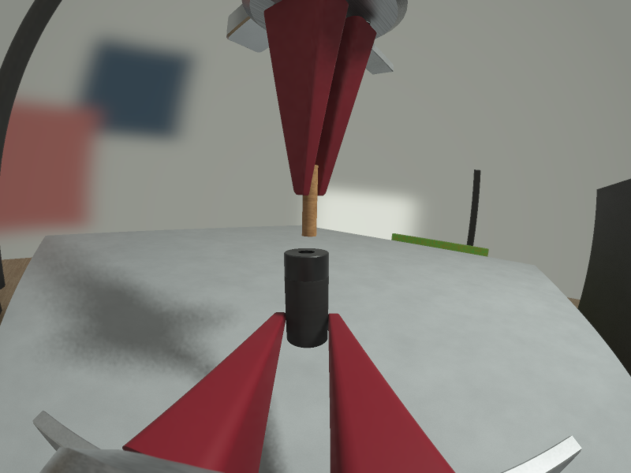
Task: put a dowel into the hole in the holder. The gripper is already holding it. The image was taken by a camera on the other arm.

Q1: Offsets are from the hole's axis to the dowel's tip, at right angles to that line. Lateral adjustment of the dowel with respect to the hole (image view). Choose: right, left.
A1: Left

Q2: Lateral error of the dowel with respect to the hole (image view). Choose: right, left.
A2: Right
